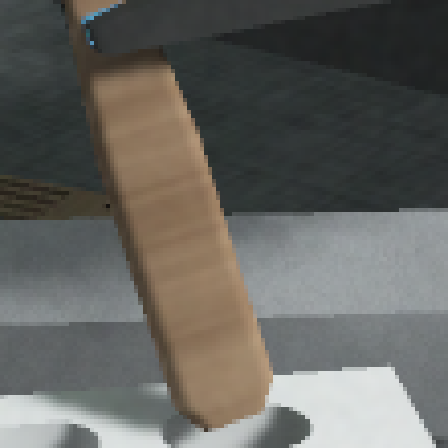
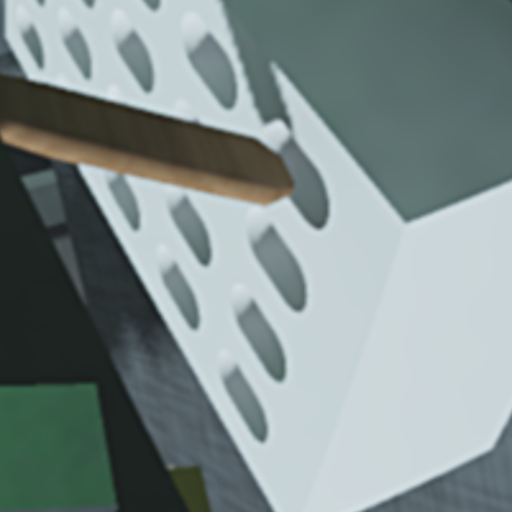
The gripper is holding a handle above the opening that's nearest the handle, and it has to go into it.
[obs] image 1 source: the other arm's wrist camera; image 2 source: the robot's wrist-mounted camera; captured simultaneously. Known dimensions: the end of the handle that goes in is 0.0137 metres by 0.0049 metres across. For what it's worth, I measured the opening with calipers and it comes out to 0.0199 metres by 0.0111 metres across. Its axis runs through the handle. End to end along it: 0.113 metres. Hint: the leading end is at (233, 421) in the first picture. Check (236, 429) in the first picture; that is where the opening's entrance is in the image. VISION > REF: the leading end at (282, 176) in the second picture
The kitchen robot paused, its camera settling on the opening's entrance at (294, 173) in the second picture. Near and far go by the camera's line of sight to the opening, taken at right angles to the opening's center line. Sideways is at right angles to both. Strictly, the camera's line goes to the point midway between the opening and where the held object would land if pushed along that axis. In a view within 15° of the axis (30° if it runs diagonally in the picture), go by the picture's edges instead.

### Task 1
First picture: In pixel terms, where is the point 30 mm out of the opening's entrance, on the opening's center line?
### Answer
(240, 220)
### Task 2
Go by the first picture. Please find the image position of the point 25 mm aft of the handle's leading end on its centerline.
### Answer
(175, 237)
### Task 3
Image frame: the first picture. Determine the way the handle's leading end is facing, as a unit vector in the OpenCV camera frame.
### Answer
[0.29, 0.95, 0.08]
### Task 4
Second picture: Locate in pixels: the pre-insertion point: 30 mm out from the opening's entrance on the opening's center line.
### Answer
(103, 231)
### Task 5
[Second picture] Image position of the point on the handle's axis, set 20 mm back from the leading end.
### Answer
(162, 147)
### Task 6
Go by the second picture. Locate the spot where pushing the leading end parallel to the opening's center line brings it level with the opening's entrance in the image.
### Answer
(292, 173)
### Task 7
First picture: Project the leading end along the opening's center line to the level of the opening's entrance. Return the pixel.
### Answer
(233, 431)
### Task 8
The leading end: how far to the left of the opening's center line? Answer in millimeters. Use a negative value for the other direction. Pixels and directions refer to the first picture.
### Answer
0.4
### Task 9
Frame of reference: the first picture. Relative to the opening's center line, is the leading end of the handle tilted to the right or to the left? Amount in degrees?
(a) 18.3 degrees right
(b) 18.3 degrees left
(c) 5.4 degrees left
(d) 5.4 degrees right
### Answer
a
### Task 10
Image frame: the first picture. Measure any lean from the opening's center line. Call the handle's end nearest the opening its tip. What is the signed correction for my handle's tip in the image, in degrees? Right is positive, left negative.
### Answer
-18.3°
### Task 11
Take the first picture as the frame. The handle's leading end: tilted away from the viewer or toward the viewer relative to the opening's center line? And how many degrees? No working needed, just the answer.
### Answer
Toward, 21.1 degrees
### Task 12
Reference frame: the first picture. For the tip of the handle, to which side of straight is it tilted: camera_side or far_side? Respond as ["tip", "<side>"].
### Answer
["tip", "camera_side"]
